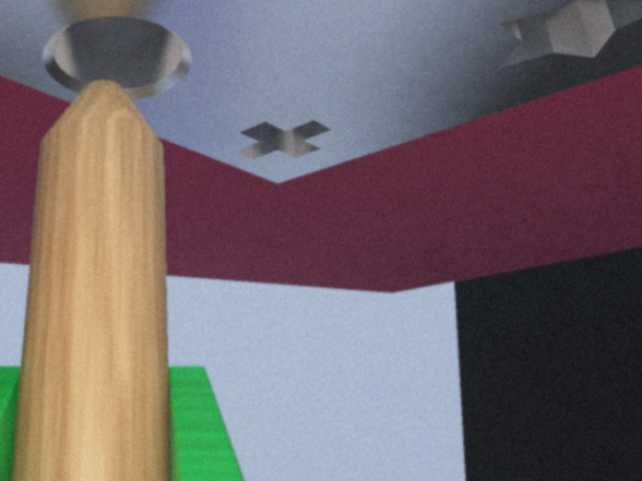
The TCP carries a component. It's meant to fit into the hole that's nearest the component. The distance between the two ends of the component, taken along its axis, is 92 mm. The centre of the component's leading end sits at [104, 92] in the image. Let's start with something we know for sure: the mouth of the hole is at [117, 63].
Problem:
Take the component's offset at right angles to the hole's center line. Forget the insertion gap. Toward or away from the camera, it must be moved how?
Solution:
Toward the camera
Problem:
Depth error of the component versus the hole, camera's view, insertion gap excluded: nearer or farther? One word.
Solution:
farther
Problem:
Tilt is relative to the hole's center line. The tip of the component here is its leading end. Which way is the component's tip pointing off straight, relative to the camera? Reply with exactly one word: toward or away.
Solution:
away
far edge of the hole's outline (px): [116, 96]
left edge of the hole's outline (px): [52, 61]
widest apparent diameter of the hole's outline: 129 px
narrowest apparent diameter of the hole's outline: 73 px
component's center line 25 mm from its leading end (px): [100, 202]
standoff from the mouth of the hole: 0.50 cm
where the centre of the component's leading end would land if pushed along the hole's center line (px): [104, 71]
